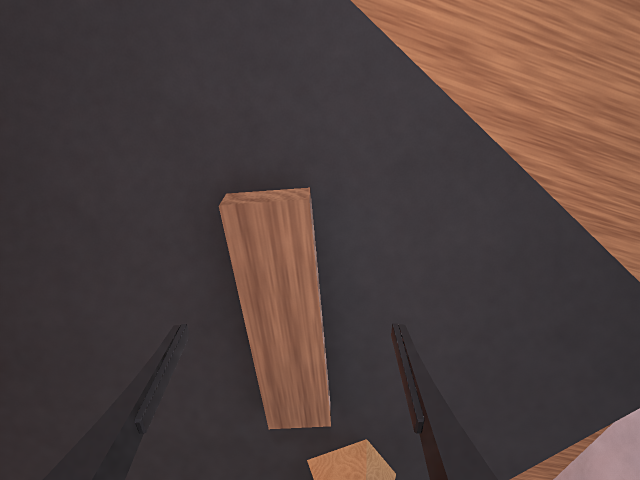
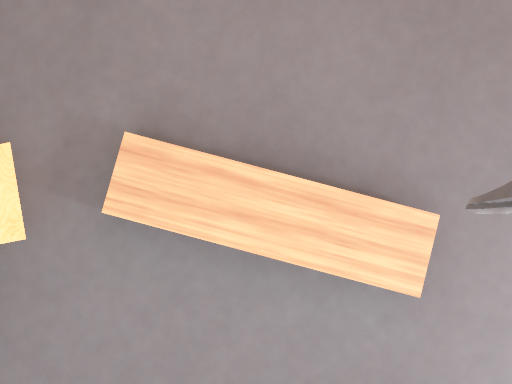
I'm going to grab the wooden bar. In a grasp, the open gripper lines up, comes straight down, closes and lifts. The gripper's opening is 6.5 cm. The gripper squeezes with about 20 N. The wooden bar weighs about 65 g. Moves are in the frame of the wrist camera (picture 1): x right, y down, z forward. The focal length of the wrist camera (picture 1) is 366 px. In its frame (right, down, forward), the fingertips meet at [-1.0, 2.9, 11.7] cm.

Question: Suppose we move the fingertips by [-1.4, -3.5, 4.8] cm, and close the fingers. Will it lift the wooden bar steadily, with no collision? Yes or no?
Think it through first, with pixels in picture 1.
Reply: Open fingertips: [195, 227] and [339, 226]
Their height above the table: 2.4 cm
Way in: clear.
Between the pads: nothing. They close 0.8 cm short of it.
Answer: No
